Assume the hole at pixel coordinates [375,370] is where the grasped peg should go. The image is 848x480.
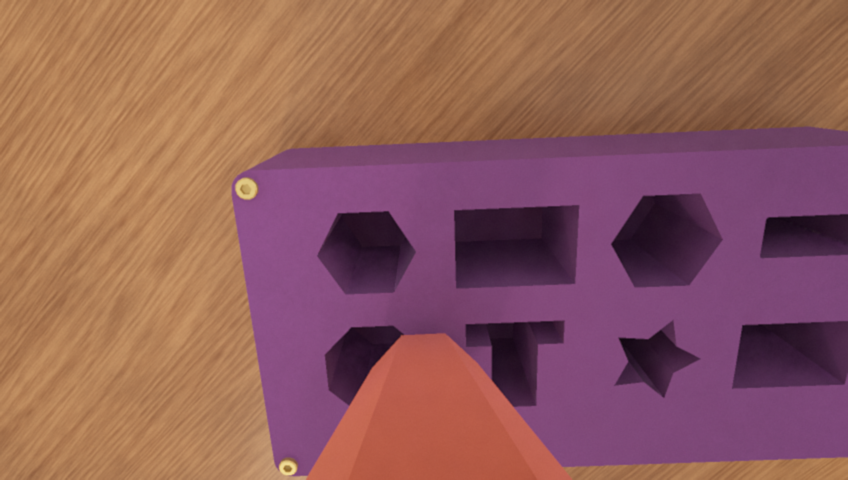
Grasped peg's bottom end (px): (425, 387)
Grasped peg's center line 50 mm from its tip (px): (429, 428)
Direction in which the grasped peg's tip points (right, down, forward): [-0.01, 0.10, 0.99]
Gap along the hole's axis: 12.5 mm
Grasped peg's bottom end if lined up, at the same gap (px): (372, 391)
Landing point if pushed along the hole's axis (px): (425, 367)
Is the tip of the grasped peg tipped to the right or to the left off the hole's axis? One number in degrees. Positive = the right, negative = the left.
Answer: +1
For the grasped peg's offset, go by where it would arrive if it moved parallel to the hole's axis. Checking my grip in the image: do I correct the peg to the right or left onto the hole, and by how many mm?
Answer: Left, 17.5 mm
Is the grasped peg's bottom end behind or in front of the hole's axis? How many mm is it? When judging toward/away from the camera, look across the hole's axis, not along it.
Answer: In front, 2.9 mm
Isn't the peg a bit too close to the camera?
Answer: Yes
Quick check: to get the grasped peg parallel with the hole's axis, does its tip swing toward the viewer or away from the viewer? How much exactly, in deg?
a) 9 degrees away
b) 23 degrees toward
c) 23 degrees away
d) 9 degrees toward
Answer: b
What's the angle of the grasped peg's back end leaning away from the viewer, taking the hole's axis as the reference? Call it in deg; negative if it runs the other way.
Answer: -23
